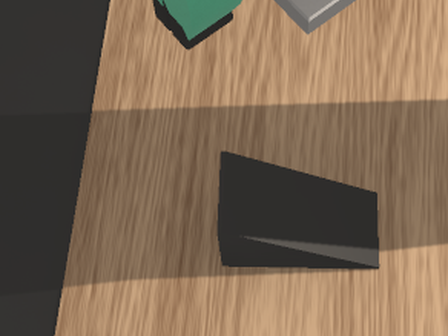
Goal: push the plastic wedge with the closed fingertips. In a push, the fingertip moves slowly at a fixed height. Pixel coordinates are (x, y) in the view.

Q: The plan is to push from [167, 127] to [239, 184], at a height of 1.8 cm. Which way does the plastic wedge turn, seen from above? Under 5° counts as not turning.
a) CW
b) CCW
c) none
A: c

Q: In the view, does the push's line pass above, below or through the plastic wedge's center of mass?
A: Through it

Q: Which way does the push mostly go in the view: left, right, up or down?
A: right
